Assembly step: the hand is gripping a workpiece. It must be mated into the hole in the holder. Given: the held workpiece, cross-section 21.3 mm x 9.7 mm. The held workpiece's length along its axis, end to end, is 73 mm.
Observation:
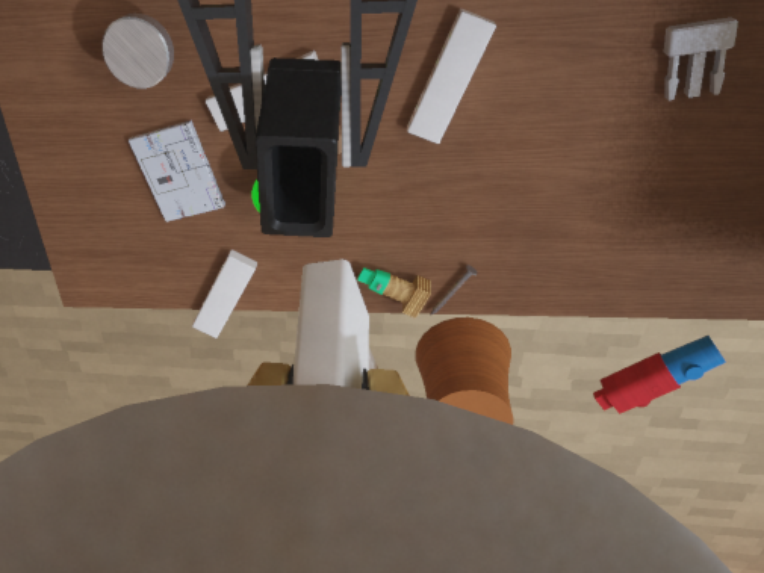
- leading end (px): [337, 292]
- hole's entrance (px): [296, 191]
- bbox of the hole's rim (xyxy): [270, 150, 321, 228]
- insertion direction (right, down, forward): [0.07, -0.78, 0.62]
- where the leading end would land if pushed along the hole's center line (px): [340, 223]

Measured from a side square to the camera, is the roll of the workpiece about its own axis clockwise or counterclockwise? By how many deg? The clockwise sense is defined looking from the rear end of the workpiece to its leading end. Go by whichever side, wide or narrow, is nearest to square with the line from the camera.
counterclockwise, 16°

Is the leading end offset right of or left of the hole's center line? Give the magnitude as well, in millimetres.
right, 10.6 mm

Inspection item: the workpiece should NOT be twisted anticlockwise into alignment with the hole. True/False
True

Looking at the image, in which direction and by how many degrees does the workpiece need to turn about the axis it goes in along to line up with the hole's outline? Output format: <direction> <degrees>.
clockwise 16

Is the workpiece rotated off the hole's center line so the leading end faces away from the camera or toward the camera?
toward

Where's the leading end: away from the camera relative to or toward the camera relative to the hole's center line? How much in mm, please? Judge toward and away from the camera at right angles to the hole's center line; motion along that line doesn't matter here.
away, 8.6 mm

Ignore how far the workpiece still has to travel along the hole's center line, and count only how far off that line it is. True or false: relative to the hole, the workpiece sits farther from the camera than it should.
True

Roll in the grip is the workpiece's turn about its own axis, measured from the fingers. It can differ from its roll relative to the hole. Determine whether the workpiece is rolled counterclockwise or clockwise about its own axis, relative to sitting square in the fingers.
counterclockwise
